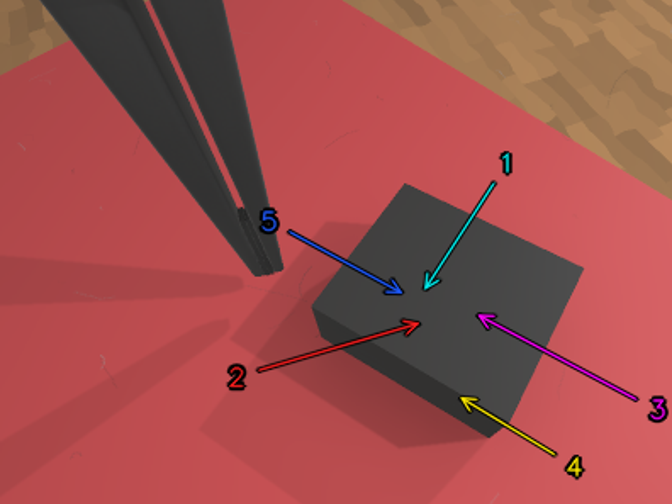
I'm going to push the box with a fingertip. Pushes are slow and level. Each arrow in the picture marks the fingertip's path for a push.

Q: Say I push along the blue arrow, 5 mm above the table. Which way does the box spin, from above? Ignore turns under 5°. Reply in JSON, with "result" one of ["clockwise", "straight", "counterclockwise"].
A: {"result": "straight"}
